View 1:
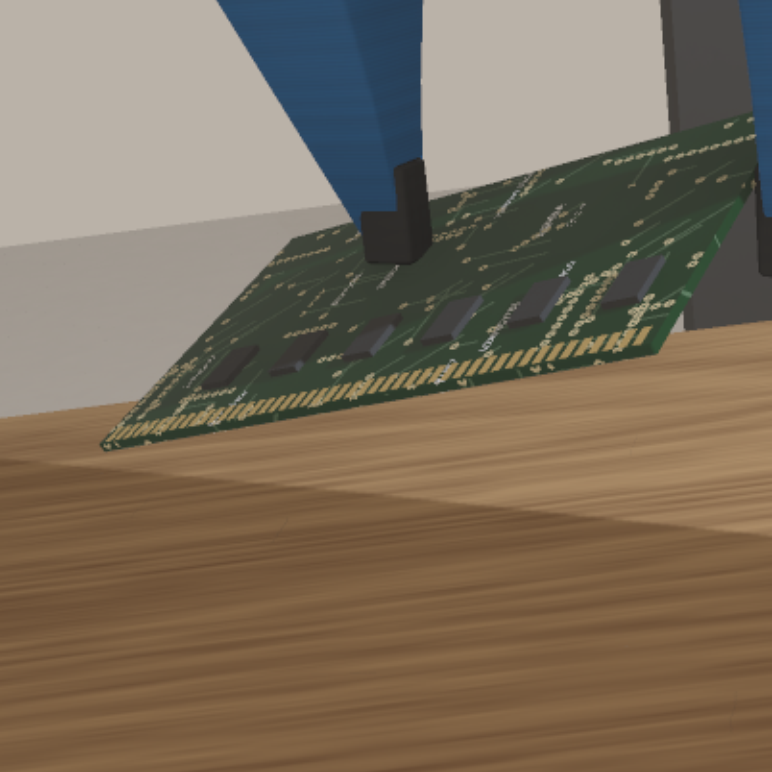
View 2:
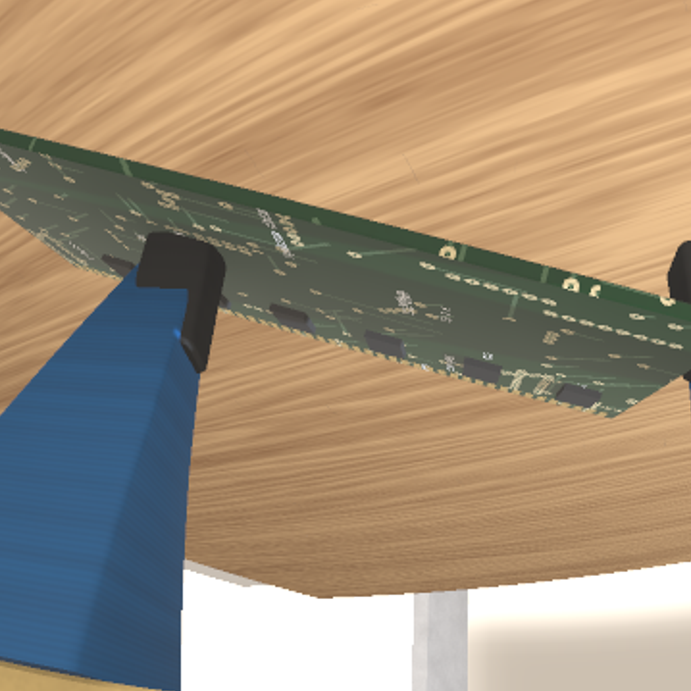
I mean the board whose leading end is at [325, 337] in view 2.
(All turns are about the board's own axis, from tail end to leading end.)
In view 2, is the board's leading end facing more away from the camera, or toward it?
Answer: away
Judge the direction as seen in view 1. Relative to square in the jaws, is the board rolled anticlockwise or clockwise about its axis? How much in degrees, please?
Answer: 14 degrees anticlockwise
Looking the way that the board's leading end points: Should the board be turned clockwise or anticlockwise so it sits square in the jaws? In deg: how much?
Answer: 14 degrees anticlockwise
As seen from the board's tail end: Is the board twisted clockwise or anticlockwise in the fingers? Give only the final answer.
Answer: clockwise
